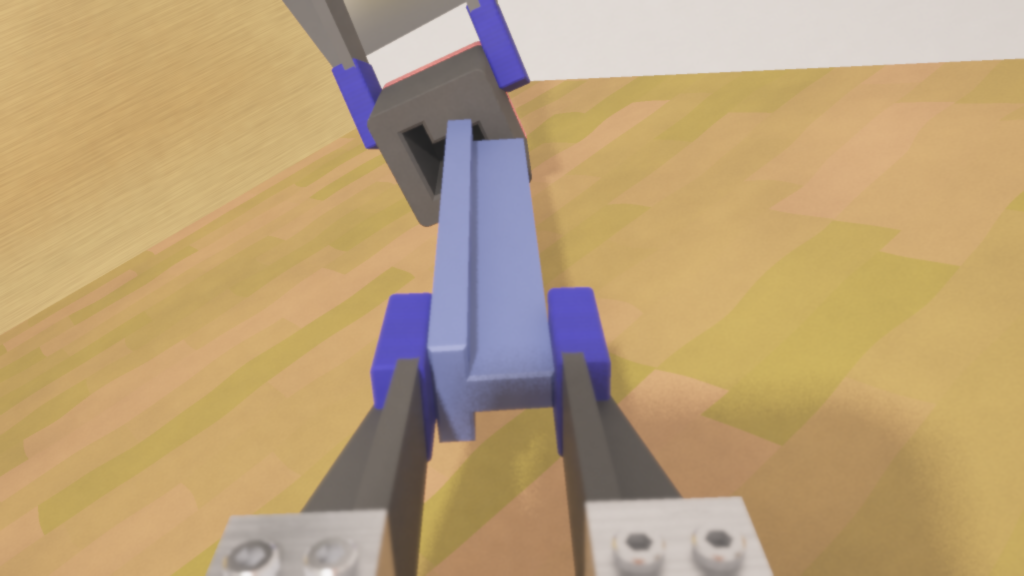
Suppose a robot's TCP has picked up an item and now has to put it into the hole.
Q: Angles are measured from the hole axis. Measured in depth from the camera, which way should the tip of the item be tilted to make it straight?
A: Away from the camera
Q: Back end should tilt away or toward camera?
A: toward
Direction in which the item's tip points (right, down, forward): [-0.04, -0.51, 0.86]
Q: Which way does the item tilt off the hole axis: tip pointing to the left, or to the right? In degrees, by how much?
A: Left, 1 deg
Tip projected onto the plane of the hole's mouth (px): [487, 150]
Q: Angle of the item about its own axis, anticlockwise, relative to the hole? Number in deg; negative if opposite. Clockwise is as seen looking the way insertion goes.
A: -21
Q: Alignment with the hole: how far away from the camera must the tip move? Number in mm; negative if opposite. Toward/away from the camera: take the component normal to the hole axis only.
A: 1.4
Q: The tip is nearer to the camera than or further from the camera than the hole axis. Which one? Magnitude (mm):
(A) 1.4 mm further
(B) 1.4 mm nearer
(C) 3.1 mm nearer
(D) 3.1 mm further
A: B
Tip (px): [487, 152]
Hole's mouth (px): [450, 151]
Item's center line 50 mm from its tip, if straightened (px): [486, 221]
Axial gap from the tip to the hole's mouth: 2.3 mm
